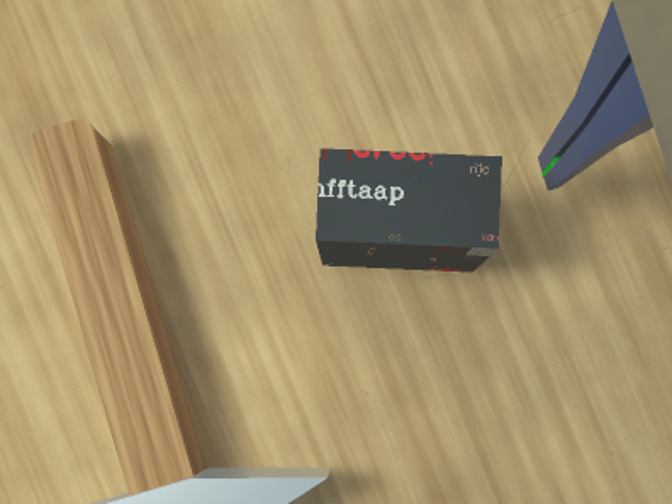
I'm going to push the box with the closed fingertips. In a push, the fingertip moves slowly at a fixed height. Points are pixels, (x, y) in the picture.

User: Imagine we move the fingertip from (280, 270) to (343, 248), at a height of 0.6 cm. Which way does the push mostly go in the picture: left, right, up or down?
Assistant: right

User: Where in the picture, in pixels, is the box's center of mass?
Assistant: (403, 216)

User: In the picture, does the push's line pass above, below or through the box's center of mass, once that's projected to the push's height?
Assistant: Through it

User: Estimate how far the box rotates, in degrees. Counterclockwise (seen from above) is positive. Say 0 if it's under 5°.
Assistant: 0
